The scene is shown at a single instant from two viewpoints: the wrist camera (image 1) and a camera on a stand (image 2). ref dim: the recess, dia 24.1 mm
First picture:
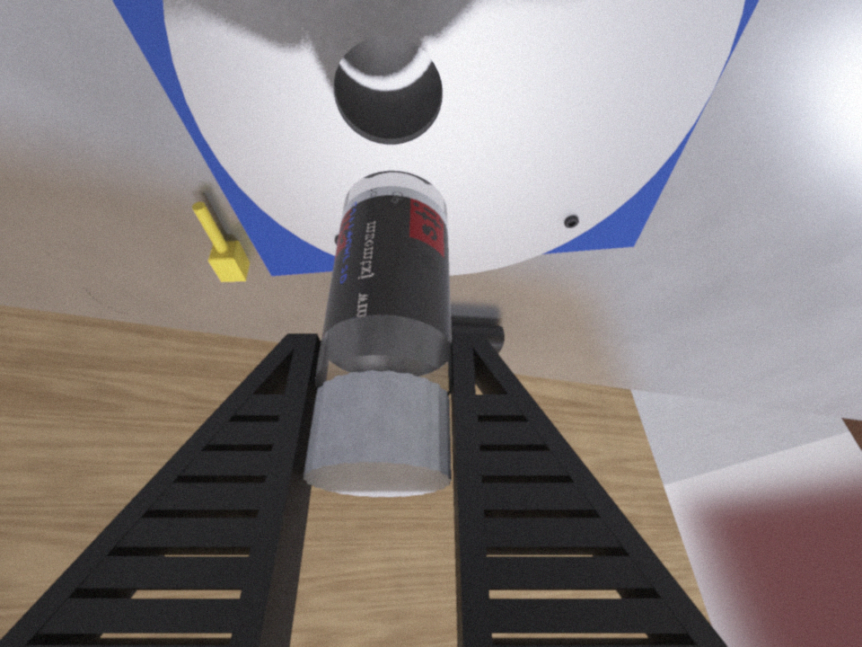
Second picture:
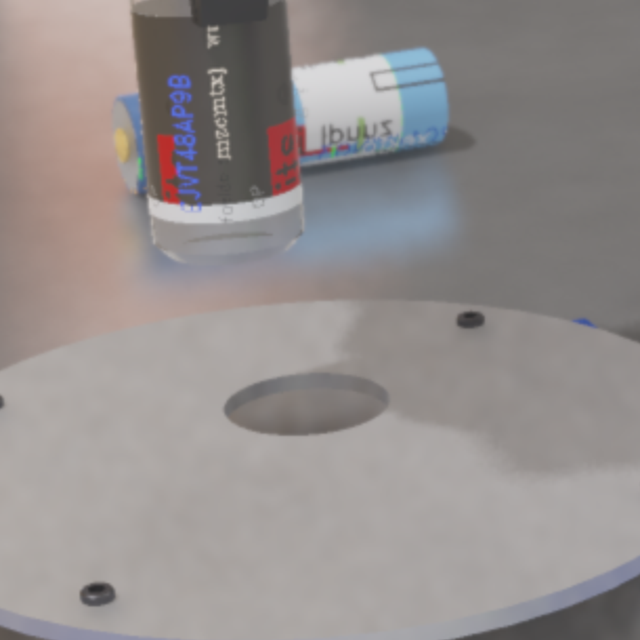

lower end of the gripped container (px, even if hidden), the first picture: [396, 207]
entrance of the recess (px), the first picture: [389, 96]
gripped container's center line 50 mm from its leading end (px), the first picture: [380, 446]
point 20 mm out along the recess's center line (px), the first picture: [389, 152]
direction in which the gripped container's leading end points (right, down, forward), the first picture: [0.00, -0.84, 0.55]
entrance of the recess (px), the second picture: [306, 403]
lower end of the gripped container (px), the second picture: [230, 248]
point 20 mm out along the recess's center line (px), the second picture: [297, 271]
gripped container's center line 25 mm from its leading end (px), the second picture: [214, 70]
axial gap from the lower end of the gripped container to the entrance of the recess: 25.0 mm
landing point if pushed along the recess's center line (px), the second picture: [243, 414]
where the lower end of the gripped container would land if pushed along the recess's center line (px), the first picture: [394, 135]
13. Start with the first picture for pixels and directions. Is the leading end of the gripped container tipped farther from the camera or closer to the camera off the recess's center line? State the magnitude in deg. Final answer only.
0°
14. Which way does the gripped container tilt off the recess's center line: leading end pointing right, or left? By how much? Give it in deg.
right, 4°
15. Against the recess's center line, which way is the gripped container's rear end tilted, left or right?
left
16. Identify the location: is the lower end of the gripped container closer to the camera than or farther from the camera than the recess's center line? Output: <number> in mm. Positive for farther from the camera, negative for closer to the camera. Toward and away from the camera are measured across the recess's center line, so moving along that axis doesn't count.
9.4
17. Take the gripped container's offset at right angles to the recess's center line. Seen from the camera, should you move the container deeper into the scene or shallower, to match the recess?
Shallower
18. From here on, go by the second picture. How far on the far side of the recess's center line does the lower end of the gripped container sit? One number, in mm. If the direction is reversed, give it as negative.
-2.5
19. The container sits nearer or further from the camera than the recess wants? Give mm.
Nearer, 2.5 mm.
